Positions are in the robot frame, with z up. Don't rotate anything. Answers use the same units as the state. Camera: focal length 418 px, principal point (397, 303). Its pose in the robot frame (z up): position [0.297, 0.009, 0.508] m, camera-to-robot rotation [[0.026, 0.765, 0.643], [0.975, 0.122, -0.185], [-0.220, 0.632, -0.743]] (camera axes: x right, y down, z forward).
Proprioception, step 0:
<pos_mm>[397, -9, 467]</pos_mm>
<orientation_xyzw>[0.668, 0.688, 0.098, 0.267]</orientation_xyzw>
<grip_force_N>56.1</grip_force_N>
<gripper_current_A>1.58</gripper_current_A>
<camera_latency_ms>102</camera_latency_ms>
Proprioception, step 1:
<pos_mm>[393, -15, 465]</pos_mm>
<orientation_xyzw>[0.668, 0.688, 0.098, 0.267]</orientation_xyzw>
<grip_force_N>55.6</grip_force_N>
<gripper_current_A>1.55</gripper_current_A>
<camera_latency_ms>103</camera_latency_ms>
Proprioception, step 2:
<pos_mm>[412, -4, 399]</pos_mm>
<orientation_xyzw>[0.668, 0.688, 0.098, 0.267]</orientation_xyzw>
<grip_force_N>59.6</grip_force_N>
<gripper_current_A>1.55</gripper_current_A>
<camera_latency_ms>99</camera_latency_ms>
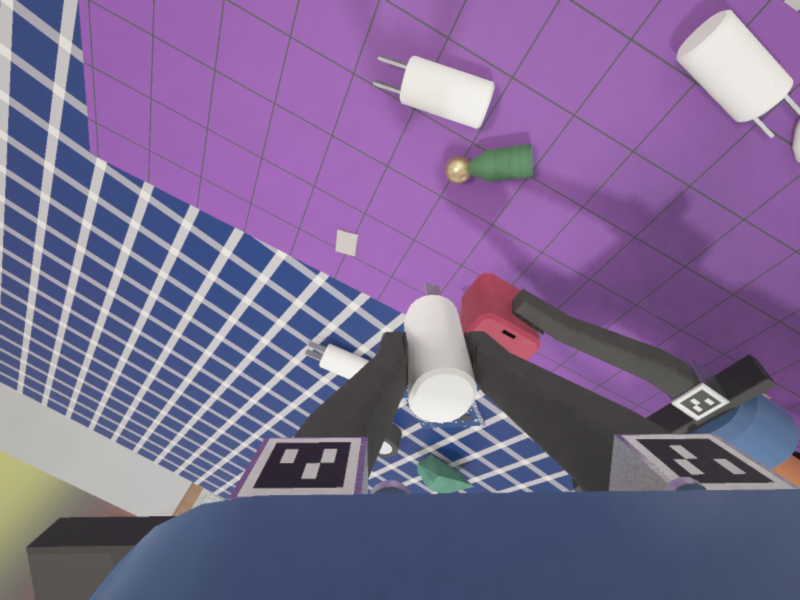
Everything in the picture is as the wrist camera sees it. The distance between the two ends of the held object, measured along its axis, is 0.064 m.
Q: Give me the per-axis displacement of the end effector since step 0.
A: [15, 5, -68]
